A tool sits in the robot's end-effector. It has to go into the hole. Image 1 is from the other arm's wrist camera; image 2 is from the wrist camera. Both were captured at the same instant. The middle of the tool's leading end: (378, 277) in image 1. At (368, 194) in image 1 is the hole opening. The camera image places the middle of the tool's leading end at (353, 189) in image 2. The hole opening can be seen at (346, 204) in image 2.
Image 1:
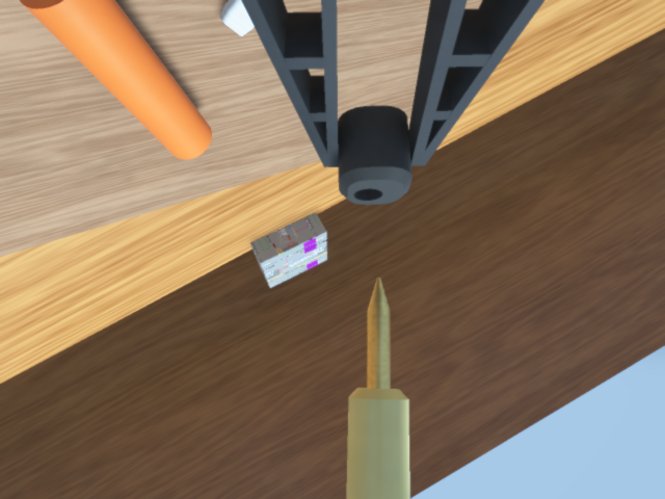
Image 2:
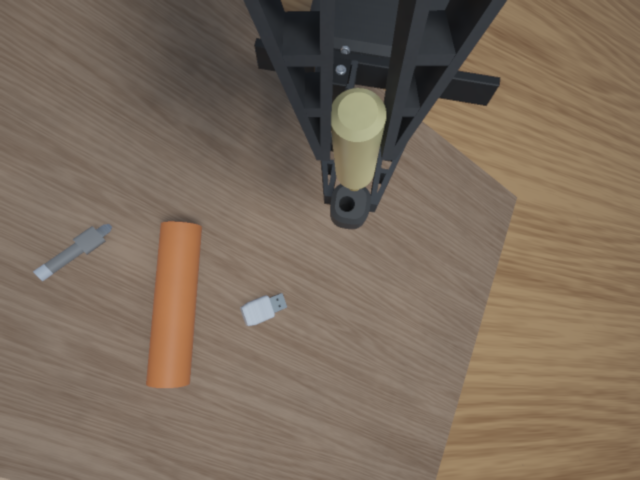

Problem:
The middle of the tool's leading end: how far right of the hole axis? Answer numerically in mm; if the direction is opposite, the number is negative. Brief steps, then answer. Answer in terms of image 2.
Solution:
Tip at (353, 189), hole at (346, 204)
Gap along the axis ≈ 22.3 mm
Pushed straight in, it lands at (351, 200)
Its miss has a component of 4.1 px right
Scale that way ≈ 2.17 px/mm
Offset = 4.1 / 2.17 = 1.9 mm
Answer: +1.9
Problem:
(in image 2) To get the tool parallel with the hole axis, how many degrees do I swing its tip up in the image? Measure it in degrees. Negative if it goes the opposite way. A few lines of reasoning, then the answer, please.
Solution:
Tip at (353, 189)
50 mm back along its center line: (356, 148)
If it were straight, that would be at (364, 148)
The difference has a component of 0.3 px up in the image
At about 3.34 px/mm, that's 0.3 / 3.34 = 0.1 mm
Its tail end leans asin(0.1 / 50) = 0° that way
Answer: 0
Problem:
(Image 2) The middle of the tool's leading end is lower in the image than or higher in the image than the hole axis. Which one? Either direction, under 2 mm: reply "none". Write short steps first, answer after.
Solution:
Tip at (353, 189), hole at (346, 204)
Gap along the axis ≈ 22.3 mm
Pushed straight in, it lands at (351, 200)
Its miss has a component of 3.2 px up in the image
Scale that way ≈ 2.13 px/mm
Offset = 3.2 / 2.13 = 1.5 mm
Answer: none
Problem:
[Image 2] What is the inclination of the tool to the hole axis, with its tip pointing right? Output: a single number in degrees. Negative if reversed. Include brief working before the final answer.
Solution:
Tip at (353, 189)
50 mm back along its center line: (356, 148)
If it were straight, that would be at (364, 148)
The difference has a component of 8.4 px left
At about 3.46 px/mm, that's 8.4 / 3.46 = 2.4 mm
Its tail end leans asin(2.4 / 50) = 3° that way, so its tip points right
Answer: +3
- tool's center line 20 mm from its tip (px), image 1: (378, 364)
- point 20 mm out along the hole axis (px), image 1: (371, 270)
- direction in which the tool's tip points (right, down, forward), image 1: [0.03, -0.96, 0.28]
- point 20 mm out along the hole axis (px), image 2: (349, 194)
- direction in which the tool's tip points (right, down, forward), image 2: [0.07, 0.12, 0.99]
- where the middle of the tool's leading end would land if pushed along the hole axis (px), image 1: (374, 191)
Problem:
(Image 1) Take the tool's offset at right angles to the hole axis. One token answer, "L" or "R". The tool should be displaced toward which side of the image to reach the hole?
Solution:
L
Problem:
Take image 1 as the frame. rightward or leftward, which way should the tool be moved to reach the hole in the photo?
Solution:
leftward
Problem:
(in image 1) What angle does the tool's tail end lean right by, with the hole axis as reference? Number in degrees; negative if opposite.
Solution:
-3
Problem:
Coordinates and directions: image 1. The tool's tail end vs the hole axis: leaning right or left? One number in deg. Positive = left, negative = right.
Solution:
+3
